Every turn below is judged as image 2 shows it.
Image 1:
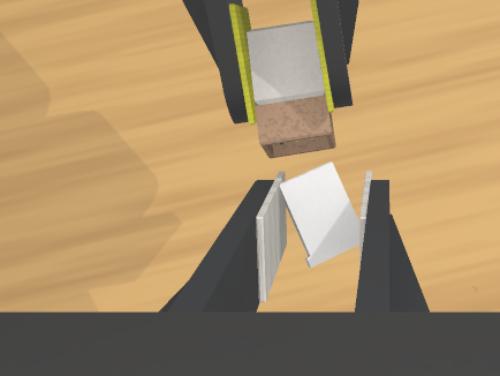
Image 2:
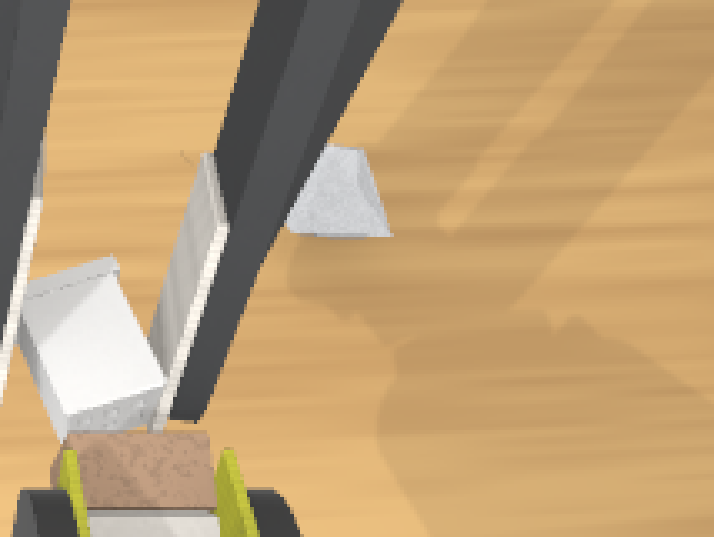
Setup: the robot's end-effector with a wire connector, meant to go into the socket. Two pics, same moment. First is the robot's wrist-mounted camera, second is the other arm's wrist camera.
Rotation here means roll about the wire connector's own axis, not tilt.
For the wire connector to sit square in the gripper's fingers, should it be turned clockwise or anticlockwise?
Clockwise
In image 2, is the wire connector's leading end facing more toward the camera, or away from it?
Toward
